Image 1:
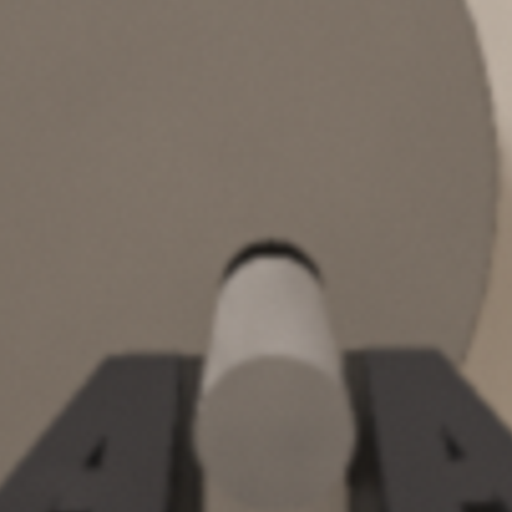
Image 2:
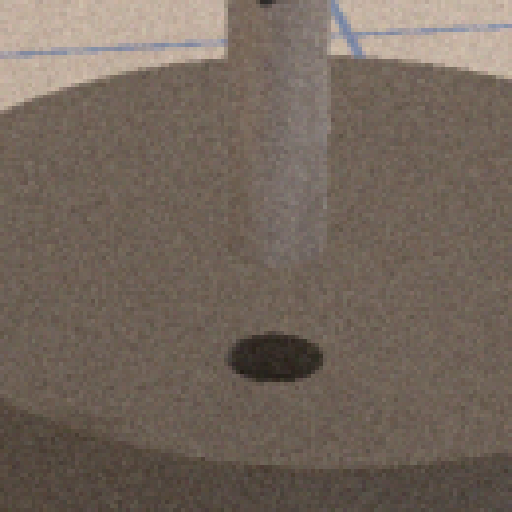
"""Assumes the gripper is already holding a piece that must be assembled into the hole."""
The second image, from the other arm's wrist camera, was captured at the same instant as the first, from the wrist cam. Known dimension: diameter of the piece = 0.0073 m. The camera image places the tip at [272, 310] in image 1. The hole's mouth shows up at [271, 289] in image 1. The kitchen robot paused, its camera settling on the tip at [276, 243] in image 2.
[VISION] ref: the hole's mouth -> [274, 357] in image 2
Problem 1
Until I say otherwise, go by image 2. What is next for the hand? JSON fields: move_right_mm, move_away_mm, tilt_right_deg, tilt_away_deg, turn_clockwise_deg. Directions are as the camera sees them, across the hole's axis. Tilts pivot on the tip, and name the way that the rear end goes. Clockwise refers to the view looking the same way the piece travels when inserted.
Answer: {"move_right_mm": 0.0, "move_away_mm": 0.0, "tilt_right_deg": 0, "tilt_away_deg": 0, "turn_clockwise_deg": 0}
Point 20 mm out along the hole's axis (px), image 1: [272, 335]
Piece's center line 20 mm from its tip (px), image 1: [273, 365]
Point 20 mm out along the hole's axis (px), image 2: [277, 119]
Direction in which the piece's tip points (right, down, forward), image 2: [-0.02, 0.84, 0.55]
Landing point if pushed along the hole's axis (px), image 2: [274, 357]
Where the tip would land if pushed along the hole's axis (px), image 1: [271, 290]

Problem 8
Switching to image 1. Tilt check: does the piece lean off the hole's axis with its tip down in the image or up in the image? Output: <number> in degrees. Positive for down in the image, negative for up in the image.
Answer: 0

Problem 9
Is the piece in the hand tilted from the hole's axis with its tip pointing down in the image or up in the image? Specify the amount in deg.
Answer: 0 degrees

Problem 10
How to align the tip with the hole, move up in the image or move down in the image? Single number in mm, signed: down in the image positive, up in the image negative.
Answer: 0
